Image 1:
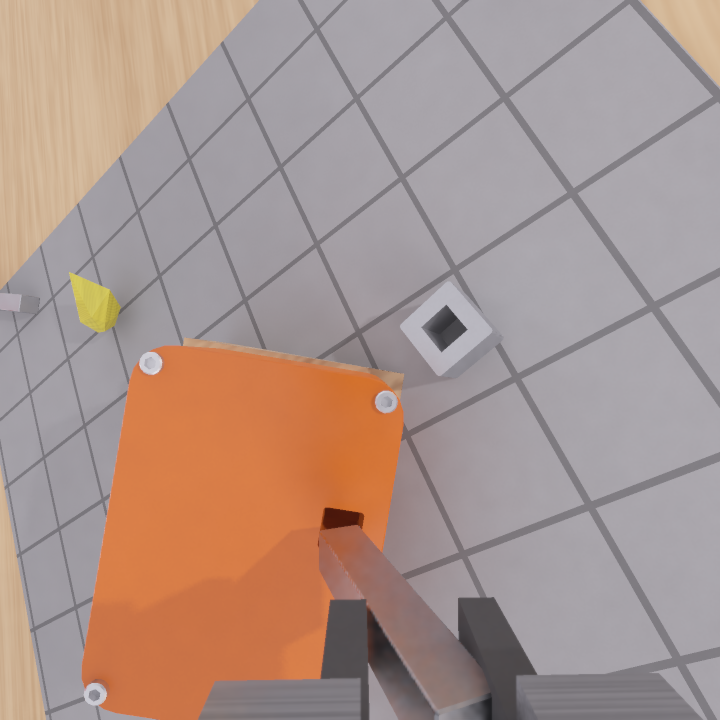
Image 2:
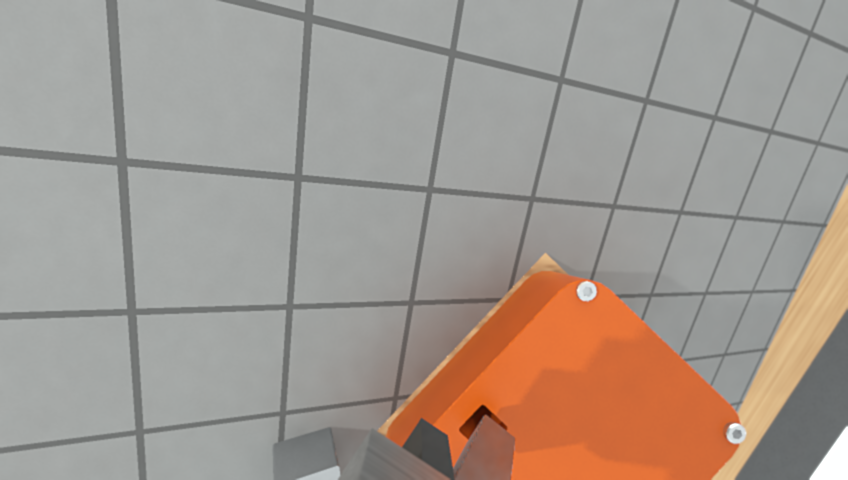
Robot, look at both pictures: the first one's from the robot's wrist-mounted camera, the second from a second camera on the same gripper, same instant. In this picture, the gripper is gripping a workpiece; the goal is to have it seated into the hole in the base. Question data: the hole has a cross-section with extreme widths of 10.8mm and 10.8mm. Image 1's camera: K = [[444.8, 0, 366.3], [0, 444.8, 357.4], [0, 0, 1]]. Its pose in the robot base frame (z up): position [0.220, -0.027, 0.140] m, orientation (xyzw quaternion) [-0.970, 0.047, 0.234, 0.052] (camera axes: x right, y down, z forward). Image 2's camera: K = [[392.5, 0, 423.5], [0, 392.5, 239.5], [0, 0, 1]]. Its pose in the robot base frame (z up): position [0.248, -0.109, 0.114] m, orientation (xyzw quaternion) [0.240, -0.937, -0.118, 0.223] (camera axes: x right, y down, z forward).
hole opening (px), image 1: [340, 530]
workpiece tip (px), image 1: [338, 547]
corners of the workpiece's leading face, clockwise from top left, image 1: [318, 530], [358, 524], [358, 564], [318, 571]
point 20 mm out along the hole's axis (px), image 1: [336, 566]
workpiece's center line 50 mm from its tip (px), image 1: [447, 705]
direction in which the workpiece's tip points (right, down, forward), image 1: [-0.35, -0.03, 0.94]
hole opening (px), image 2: [483, 429]
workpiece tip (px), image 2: [490, 441]
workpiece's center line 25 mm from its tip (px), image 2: [480, 472]
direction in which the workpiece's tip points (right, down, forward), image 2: [0.25, 0.22, 0.94]
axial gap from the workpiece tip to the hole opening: 8 mm
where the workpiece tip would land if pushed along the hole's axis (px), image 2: [485, 426]
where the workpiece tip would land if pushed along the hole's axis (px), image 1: [340, 533]
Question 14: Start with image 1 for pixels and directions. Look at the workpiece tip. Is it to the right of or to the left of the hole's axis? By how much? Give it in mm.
0 mm
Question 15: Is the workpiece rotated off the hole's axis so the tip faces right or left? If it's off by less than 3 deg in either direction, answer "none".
left
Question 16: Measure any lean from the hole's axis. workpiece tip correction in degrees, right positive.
20
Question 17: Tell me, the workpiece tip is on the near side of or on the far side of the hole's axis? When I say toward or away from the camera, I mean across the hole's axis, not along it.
far side
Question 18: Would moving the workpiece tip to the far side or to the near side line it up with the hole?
near side
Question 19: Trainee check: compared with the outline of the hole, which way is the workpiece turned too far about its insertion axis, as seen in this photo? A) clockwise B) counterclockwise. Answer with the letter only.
B
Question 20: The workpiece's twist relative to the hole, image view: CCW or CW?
CCW
